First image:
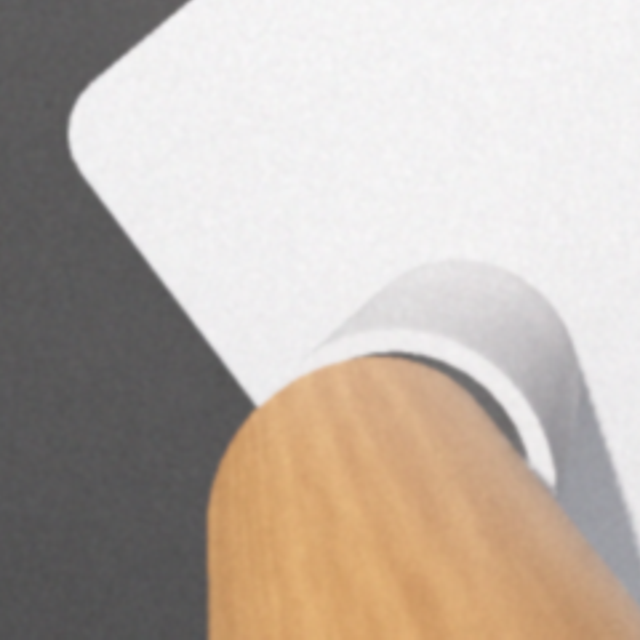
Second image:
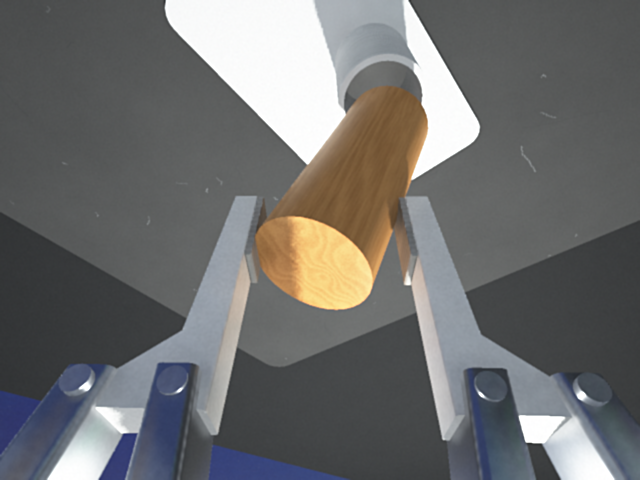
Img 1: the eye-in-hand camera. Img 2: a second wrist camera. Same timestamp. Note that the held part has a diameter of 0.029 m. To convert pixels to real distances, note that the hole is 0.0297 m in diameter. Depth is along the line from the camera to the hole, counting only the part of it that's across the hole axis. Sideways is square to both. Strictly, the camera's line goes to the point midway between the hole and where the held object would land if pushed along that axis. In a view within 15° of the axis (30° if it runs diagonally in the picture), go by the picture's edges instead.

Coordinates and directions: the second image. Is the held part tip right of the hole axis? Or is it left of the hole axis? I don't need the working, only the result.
Left
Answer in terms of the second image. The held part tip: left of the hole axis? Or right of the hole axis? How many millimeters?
Left, 1.0 mm
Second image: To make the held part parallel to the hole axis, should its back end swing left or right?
Right
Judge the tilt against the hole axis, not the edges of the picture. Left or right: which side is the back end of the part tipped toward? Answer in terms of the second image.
Left
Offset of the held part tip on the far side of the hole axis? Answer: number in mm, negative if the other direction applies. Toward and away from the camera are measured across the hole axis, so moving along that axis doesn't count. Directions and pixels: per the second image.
+3.1
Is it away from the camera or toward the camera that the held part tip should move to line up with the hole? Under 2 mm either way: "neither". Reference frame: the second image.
Toward
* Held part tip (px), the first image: (364, 510)
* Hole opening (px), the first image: (396, 490)
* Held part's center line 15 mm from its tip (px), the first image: (387, 575)
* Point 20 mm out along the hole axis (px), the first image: (349, 573)
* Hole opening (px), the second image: (383, 102)
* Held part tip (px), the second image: (387, 126)
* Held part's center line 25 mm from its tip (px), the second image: (367, 162)
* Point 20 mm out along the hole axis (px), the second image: (390, 126)
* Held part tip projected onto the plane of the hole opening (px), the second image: (382, 110)
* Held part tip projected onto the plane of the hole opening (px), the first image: (395, 460)
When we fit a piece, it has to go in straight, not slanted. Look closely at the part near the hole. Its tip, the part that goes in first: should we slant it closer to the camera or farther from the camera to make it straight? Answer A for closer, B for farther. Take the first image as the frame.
A
